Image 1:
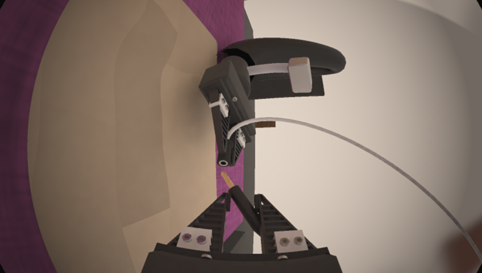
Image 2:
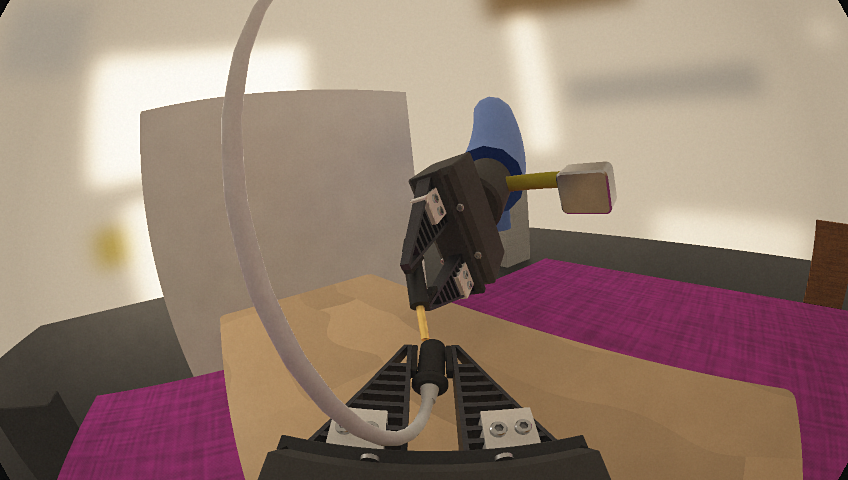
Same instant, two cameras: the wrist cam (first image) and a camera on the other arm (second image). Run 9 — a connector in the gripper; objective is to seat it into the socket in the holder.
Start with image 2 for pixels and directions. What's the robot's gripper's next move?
Tilt the connector's rear end 14° right and 29° to the far side, pivoting on its leading end. Shift the connector 3.5 mm right and 1.8 mm to the near side. Then push it straight in.
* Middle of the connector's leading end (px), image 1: [222, 172]
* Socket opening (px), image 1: [223, 163]
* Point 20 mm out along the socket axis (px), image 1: [221, 183]
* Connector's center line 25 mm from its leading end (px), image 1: [238, 196]
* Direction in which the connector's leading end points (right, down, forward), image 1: [-0.51, -0.60, 0.61]
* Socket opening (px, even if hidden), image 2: [432, 347]
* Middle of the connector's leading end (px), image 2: [425, 340]
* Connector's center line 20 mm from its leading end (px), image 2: [419, 302]
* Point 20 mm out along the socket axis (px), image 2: [434, 320]
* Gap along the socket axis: 6.5 mm
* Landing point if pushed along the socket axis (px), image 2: [424, 349]
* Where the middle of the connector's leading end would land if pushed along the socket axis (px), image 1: [223, 166]
